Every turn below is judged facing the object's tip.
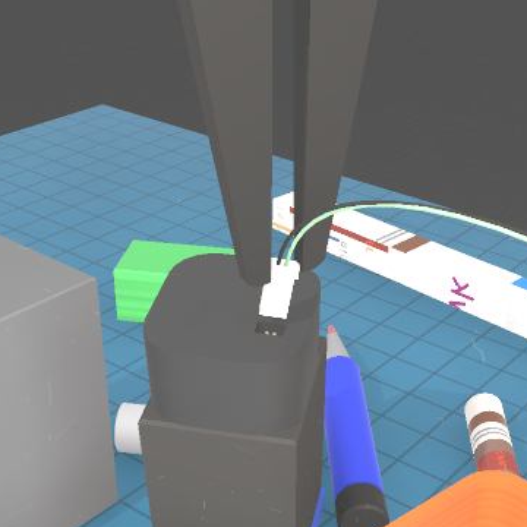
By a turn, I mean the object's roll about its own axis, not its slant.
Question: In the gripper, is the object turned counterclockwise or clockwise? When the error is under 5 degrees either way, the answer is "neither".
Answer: counterclockwise
